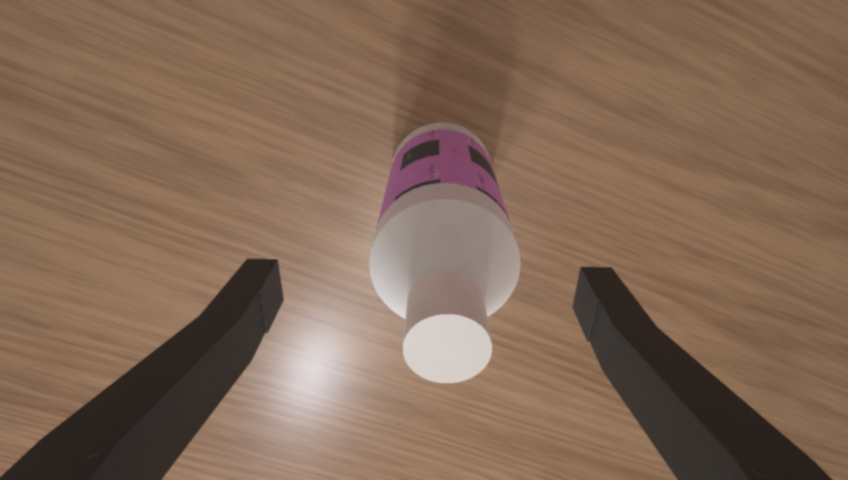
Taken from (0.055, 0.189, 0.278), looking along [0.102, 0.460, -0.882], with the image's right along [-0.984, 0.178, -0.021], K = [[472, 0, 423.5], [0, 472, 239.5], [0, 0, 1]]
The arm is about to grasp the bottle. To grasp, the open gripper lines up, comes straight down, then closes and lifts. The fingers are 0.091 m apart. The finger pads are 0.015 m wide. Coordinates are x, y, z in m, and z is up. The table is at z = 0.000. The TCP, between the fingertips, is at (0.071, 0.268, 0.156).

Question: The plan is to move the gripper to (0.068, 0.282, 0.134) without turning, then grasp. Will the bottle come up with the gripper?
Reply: Yes.

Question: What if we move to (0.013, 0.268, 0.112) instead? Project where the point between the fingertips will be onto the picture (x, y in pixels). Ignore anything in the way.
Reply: (579, 199)

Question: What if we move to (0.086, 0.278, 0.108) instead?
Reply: (397, 244)
